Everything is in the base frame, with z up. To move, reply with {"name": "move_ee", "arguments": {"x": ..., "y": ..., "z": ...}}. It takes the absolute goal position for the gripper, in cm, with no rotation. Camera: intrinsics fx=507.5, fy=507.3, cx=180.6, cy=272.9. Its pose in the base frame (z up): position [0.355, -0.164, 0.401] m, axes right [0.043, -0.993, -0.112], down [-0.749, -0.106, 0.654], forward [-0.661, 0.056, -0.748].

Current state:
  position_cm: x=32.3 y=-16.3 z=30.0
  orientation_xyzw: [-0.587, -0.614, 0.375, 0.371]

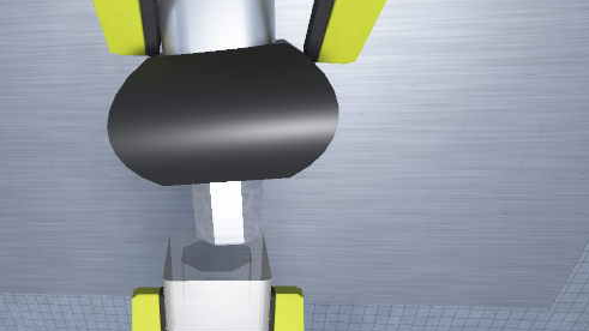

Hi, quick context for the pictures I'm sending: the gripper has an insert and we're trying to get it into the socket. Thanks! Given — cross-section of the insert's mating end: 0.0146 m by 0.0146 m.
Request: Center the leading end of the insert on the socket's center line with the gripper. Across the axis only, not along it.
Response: {"name": "move_ee", "arguments": {"x": 32.1, "y": -15.9, "z": 29.2}}
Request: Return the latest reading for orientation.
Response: [-0.587, -0.614, 0.375, 0.371]
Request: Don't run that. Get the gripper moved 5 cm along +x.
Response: {"name": "move_ee", "arguments": {"x": 37.3, "y": -16.3, "z": 30.0}}
